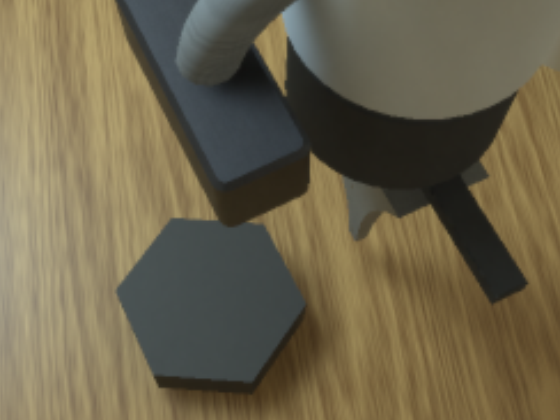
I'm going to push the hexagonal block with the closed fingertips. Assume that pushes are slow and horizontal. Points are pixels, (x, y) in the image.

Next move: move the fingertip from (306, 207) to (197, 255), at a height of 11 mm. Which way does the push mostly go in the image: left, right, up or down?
left

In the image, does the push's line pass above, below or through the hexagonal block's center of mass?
Above it

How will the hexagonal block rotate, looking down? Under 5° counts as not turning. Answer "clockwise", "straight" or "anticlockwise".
anticlockwise
